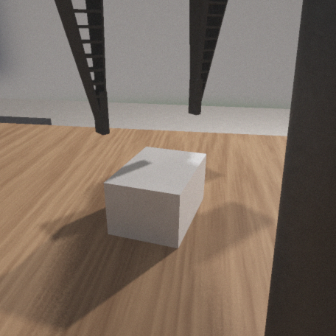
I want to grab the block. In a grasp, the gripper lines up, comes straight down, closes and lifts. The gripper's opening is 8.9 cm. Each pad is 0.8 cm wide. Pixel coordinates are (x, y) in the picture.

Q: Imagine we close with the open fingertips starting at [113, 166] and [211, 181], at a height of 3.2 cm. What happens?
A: It's held firmly, and lifts cleanly.
